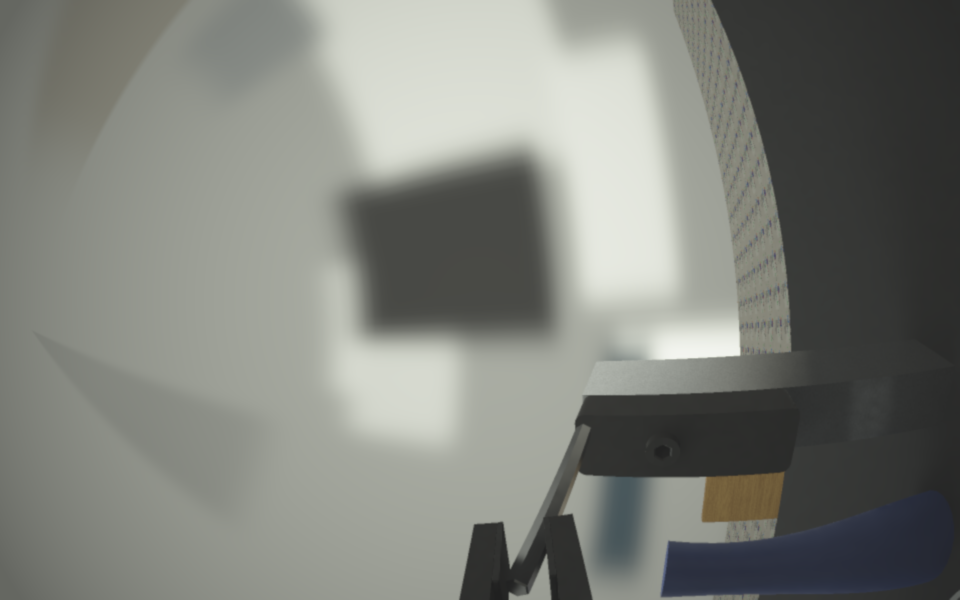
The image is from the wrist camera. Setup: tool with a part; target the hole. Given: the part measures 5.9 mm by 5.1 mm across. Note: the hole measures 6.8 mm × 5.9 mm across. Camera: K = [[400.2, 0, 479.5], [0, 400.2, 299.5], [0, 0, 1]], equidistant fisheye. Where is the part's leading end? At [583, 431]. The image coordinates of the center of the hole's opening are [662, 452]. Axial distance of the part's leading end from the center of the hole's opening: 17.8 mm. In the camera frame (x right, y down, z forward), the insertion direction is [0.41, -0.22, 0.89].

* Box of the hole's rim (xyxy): [655, 445, 670, 459]
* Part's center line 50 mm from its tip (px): [543, 529]
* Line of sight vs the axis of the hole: 34°
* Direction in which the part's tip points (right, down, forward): [0.40, -0.19, 0.89]
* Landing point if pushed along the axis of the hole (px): [592, 407]
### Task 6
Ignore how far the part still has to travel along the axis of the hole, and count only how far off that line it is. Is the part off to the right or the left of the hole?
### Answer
It's off to the left.
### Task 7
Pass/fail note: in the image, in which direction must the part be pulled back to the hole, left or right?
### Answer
Right
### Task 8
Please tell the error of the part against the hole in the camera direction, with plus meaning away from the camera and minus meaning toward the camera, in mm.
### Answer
-15.7 mm
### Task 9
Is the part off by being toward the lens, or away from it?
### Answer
Toward the lens, 15.7 mm.
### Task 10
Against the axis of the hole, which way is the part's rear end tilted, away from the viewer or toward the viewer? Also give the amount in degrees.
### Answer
Toward, 1°
